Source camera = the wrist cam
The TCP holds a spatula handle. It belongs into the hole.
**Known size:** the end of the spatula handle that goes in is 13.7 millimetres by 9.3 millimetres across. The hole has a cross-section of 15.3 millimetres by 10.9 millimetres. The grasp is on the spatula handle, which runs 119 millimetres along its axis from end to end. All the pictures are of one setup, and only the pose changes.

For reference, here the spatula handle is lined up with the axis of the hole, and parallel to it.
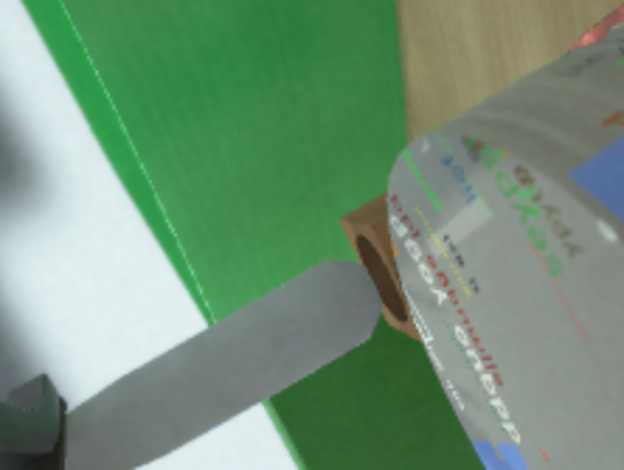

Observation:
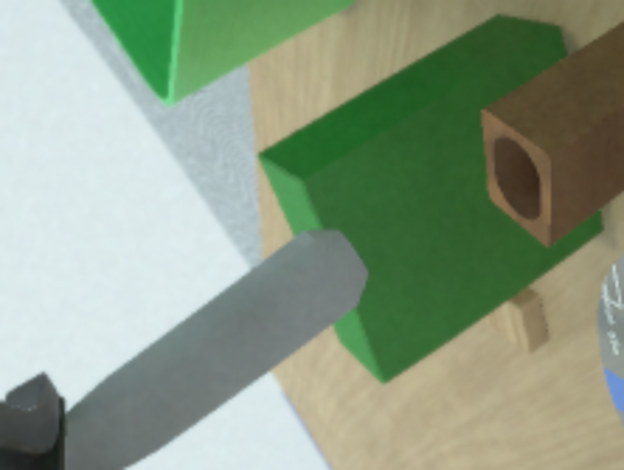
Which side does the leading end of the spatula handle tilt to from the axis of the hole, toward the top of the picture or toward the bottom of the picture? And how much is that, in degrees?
5 degrees up
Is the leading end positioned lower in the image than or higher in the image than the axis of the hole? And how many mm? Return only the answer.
4.2 mm higher
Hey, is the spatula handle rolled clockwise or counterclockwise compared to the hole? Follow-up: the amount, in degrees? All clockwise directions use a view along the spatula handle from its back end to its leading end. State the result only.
26 degrees counterclockwise

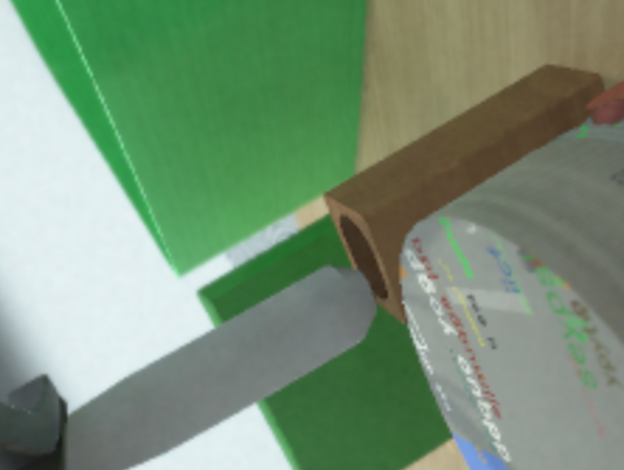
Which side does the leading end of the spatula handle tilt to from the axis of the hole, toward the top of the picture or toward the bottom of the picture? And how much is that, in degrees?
1 degree down
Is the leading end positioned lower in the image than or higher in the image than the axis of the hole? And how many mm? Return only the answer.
4.6 mm lower
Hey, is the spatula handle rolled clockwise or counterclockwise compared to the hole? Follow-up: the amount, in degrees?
1 degree clockwise

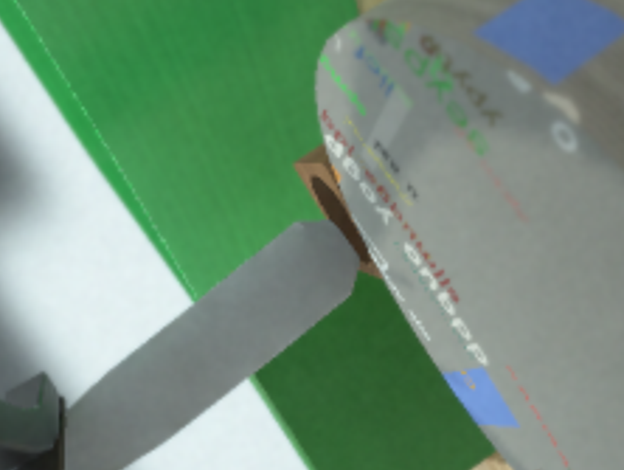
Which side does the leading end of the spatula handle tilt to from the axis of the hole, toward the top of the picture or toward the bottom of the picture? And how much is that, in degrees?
4 degrees up
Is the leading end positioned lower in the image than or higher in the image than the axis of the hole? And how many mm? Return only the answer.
2.8 mm lower
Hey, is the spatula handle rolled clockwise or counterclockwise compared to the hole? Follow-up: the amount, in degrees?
2 degrees counterclockwise

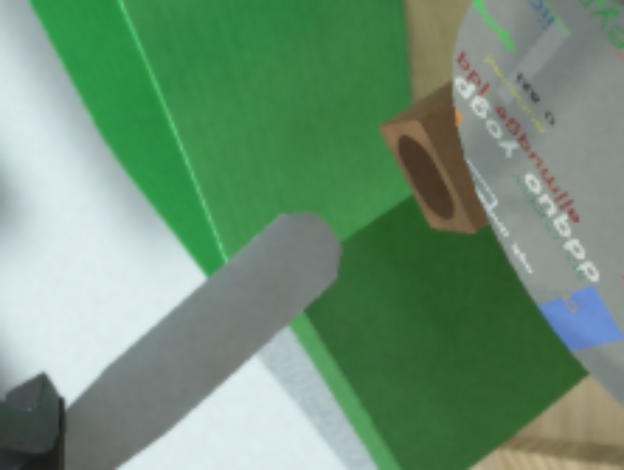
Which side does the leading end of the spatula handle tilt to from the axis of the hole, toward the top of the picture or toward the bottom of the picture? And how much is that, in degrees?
8 degrees up
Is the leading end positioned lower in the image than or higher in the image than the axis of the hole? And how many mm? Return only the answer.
1.7 mm higher
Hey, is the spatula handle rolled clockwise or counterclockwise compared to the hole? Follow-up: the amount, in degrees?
1 degree clockwise
